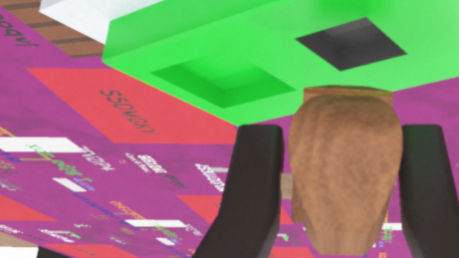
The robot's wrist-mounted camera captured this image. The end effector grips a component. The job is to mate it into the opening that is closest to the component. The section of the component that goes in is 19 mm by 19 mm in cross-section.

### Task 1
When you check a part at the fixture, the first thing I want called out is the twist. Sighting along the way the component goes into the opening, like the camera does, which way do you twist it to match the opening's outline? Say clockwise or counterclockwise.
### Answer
counterclockwise

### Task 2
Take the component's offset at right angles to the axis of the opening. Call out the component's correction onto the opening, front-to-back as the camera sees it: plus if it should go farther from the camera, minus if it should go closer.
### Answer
-2 mm
